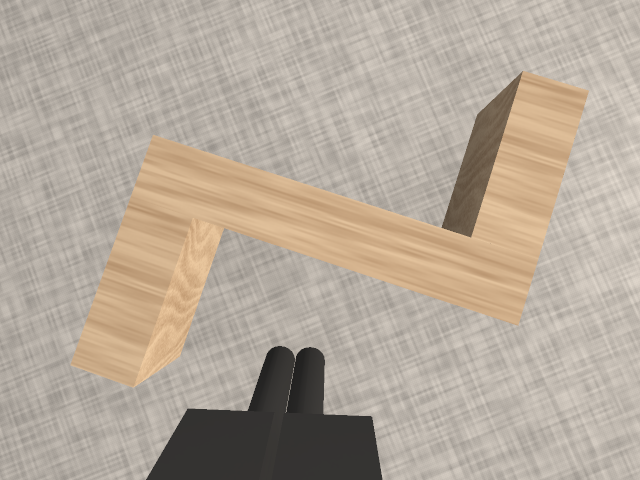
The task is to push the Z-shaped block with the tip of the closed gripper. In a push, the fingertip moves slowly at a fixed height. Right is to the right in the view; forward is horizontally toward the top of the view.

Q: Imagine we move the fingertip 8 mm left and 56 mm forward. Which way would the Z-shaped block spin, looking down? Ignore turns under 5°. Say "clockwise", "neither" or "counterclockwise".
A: clockwise

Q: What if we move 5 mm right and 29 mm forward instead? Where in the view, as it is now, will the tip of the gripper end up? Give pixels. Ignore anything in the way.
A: (310, 275)

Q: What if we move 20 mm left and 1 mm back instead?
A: (238, 363)
